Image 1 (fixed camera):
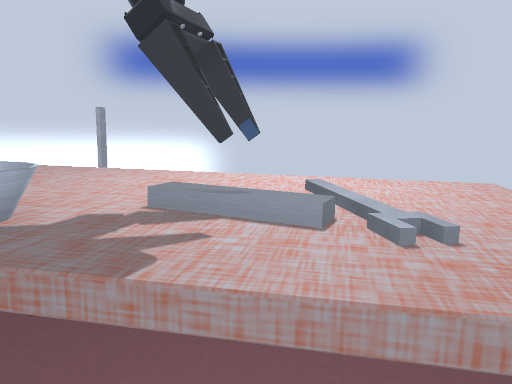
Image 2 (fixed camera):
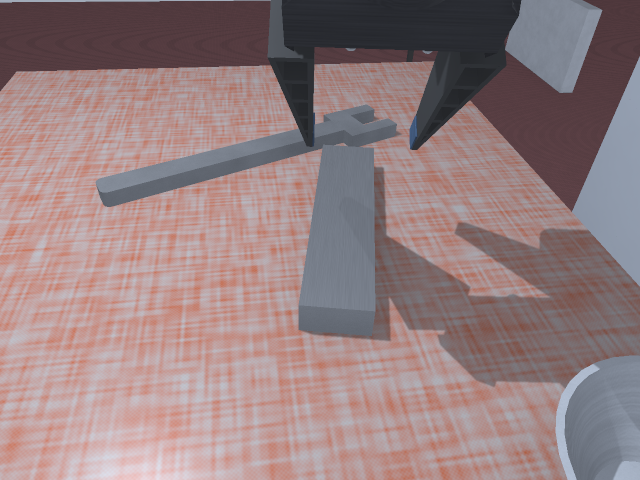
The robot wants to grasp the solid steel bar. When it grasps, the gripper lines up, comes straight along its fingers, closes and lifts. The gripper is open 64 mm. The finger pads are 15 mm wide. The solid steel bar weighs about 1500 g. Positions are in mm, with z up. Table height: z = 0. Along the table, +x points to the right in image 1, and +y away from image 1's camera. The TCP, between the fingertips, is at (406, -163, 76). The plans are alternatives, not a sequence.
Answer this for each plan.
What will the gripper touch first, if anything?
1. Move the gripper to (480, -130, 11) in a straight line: The solid steel bar
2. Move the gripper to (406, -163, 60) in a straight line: Nothing
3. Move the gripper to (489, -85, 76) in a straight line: Nothing
